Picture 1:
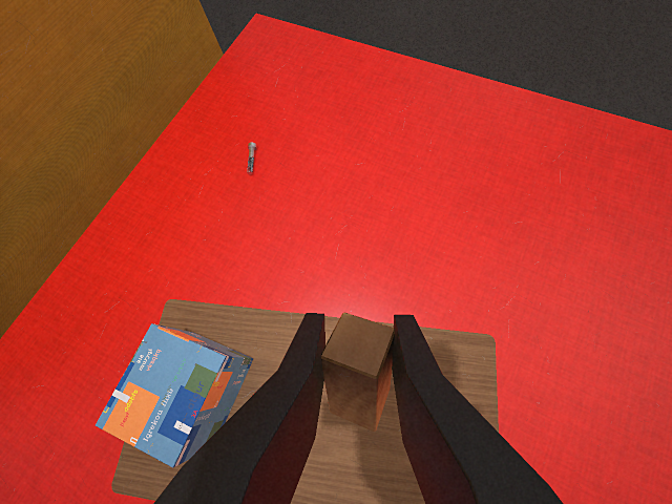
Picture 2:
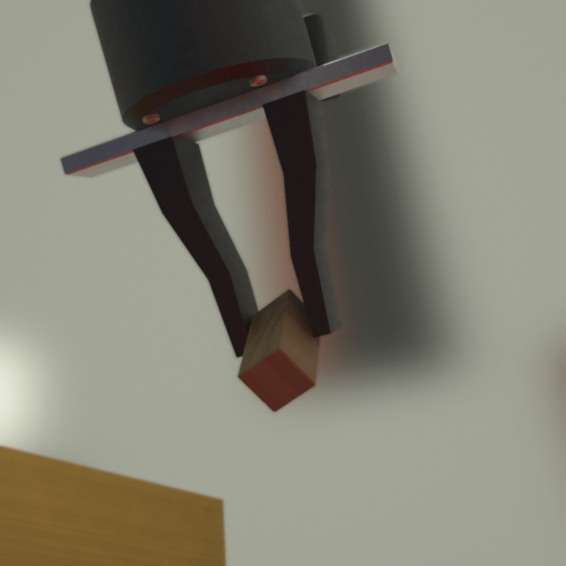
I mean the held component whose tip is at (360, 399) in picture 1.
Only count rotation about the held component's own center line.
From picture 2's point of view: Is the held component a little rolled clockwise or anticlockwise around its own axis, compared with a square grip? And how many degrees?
anticlockwise, 21 degrees
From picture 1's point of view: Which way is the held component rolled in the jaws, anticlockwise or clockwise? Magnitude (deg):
clockwise, 21 degrees
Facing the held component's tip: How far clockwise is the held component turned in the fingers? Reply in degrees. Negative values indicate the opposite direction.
-21
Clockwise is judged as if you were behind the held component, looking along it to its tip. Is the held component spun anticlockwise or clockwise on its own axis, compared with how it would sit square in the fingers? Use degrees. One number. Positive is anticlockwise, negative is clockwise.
-21
